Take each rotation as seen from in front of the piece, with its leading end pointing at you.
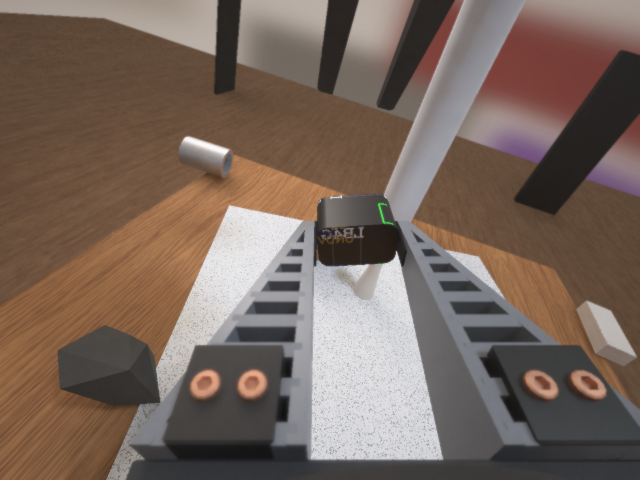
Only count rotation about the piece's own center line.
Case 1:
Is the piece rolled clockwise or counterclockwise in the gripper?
clockwise
